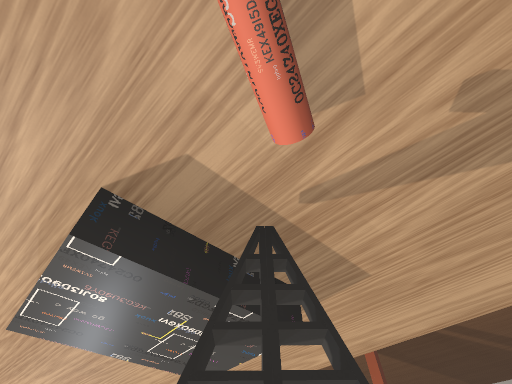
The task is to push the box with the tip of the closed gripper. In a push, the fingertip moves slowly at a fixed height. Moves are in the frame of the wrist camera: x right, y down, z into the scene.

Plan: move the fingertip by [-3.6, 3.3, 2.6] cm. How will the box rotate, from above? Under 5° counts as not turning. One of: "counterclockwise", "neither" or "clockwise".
neither

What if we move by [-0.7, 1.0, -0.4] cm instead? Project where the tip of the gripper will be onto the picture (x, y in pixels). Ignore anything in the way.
[248, 255]

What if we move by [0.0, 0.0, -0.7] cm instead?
[265, 233]

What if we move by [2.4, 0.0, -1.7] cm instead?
[327, 237]

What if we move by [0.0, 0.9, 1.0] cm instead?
[264, 247]
